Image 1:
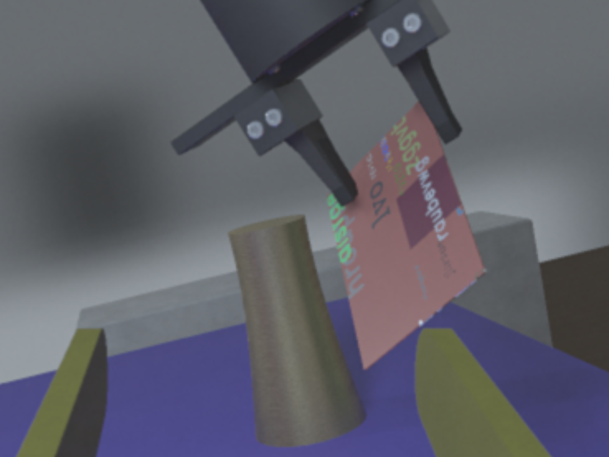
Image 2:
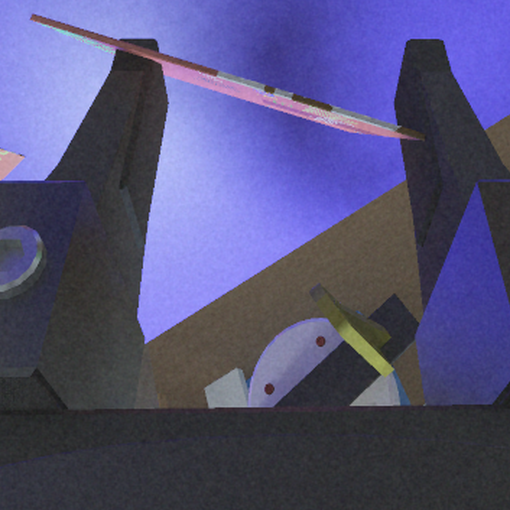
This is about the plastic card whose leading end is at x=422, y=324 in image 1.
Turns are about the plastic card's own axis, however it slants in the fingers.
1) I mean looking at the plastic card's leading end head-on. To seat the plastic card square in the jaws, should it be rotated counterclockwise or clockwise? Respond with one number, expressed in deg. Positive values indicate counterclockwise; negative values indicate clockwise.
-17

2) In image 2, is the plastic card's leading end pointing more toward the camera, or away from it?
away

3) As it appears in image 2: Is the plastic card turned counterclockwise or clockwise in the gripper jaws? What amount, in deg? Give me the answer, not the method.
clockwise, 17 degrees
